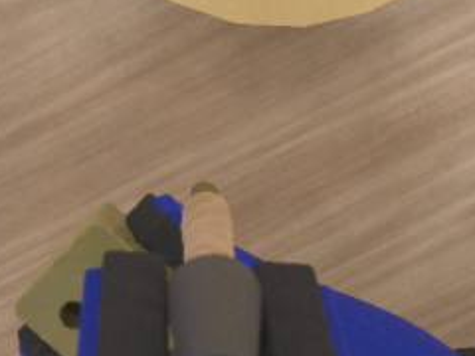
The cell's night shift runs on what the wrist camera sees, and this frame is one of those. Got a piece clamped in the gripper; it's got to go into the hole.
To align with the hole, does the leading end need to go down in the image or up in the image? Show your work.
Leading end at (204, 195), hole at (74, 315)
Gap along the axis ≈ 8.6 mm
Pushed straight in, it lands at (204, 185)
Its miss has a component of 131.4 px up in the image
Scale that way ≈ 6.29 px/mm
Offset = 131.4 / 6.29 = 20.9 mm
So: Down

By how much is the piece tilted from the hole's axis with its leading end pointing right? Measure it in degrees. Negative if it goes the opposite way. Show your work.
Leading end at (204, 195)
50 mm back along its center line: (213, 300)
If it were straight, that would be at (205, 284)
The difference has a component of 7.8 px right
At about 9.92 px/mm, that's 7.8 / 9.92 = 0.8 mm
Its tail end leans asin(0.8 / 50) = 1° that way, so its leading end points left
So: -1

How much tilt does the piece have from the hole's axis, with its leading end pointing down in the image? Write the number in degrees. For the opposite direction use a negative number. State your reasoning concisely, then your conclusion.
Leading end at (204, 195)
50 mm back along its center line: (213, 300)
If it were straight, that would be at (205, 284)
The difference has a component of 15.7 px down in the image
At about 9.55 px/mm, that's 15.7 / 9.55 = 1.6 mm
Its tail end leans asin(1.6 / 50) = 2° that way, so its leading end points up in the image
So: -2

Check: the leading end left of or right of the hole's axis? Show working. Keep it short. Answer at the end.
Leading end at (204, 195), hole at (74, 315)
Gap along the axis ≈ 8.6 mm
Pushed straight in, it lands at (204, 185)
Its miss has a component of 131.1 px right
Scale that way ≈ 6.45 px/mm
Offset = 131.1 / 6.45 = 20.3 mm
So: Right
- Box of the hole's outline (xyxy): [59, 301, 88, 329]
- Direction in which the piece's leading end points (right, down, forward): [0.01, -0.30, 0.96]
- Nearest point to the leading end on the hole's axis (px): (67, 332)
